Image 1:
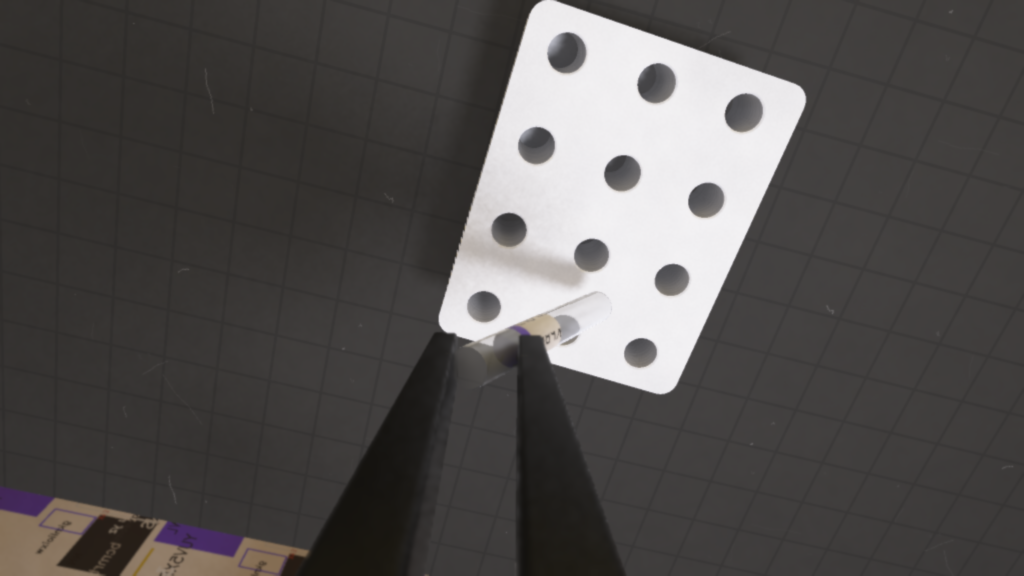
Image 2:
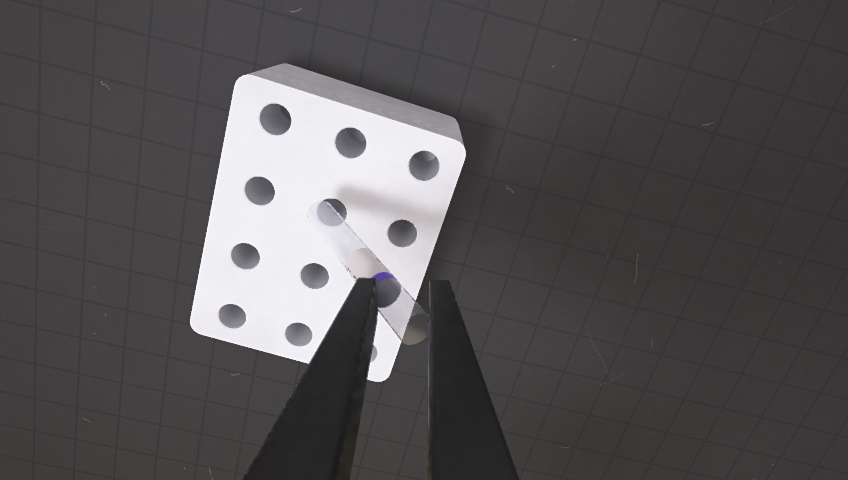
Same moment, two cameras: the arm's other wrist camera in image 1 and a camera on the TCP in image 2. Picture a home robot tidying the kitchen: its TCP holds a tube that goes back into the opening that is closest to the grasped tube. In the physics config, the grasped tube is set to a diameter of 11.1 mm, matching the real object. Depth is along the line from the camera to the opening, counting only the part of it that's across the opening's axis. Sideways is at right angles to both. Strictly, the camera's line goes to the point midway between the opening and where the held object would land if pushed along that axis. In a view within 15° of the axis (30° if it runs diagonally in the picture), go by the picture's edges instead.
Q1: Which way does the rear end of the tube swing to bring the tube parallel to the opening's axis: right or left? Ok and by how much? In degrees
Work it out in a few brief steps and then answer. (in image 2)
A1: Tip at (319, 212)
50 mm back along its center line: (370, 274)
If it were straight, that would be at (291, 261)
The difference has a component of 76.3 px right
At about 3.03 px/mm, that's 76.3 / 3.03 = 25.2 mm
Its rear end leans asin(25.2 / 50) = 30° that way, so its tip points left
Answer: left, 30°
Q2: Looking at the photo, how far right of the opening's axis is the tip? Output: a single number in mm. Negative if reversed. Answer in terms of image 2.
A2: -4.7
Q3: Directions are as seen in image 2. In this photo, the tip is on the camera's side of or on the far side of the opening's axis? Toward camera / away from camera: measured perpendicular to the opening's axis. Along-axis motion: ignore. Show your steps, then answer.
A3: Image 2: tip at (319, 212), opening at (331, 213)
Image 1: tip at (598, 306), opening at (591, 255)
Let g be the gap along the axis, d the offset away from image 2's camera, and s the offset to the right in image 2
s ≈ -4.7 mm
In image 2 it looks 2.0 mm out along the axis: 0.36 g + 0.93 d + 0.02 s = 2.0
In image 1 it looks 17.6 mm out along the axis: 0.33 g - 0.62 d - 0.71 s = 17.6
Solving: g = 27.5 mm, d = -8.4 mm
Answer: camera's side
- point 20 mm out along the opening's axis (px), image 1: (597, 273)
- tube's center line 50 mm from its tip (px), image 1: (531, 338)
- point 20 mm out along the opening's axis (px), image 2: (324, 228)
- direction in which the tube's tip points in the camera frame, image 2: [-0.48, -0.46, 0.75]
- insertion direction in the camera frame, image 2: [0.01, -0.36, 0.93]
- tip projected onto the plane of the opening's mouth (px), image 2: (330, 193)
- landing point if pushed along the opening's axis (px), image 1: (590, 278)
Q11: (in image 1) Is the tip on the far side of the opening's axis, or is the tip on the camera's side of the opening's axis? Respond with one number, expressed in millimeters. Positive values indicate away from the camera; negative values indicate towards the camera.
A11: 9.0
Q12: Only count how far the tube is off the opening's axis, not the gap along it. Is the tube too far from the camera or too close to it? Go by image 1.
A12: Too far from the camera, by 9.0 mm.
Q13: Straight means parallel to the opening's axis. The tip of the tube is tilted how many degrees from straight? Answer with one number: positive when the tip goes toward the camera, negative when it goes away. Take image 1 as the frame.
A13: -19°
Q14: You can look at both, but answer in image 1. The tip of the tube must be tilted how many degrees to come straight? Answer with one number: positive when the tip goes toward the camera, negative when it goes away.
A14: +19°
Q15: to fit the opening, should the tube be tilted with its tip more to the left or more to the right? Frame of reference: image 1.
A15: left
